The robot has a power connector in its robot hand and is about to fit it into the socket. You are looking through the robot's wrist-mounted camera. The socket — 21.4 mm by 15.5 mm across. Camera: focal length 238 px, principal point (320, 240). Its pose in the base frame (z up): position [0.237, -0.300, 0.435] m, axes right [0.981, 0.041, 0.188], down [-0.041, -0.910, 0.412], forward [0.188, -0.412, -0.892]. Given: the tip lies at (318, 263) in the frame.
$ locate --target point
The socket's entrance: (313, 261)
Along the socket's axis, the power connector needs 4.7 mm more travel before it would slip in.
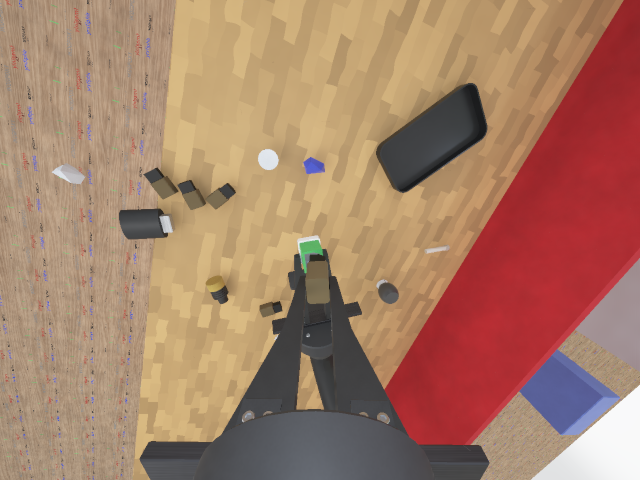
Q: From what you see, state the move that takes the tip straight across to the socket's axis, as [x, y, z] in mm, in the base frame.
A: [-3.9, -0.7, 0.0]
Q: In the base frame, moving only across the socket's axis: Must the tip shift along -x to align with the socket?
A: yes
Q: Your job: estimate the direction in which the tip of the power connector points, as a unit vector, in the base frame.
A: [0.19, 0.00, -0.98]
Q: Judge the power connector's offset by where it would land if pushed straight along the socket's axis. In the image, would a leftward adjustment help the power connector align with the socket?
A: Yes
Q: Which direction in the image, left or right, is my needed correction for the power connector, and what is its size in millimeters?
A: Left, 4.0 mm
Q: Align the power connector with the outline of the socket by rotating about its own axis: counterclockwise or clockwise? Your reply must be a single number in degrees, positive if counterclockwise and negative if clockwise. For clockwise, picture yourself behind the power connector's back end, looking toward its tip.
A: 2
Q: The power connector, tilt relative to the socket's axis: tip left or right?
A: right
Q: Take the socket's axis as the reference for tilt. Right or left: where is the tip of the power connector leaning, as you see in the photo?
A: right
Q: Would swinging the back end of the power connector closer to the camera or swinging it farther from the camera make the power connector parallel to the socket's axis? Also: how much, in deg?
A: 11 degrees farther
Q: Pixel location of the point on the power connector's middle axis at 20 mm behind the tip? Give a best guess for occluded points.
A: (318, 274)
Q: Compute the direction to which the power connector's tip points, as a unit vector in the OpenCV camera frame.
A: [0.00, -0.41, 0.91]
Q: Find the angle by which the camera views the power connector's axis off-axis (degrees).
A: 30
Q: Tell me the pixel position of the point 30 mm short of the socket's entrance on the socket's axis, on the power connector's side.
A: (319, 281)
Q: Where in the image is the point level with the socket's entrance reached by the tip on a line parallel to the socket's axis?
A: (317, 260)
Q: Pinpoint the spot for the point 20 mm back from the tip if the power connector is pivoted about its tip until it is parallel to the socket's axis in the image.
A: (322, 277)
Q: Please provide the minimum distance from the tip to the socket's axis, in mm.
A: 4.0
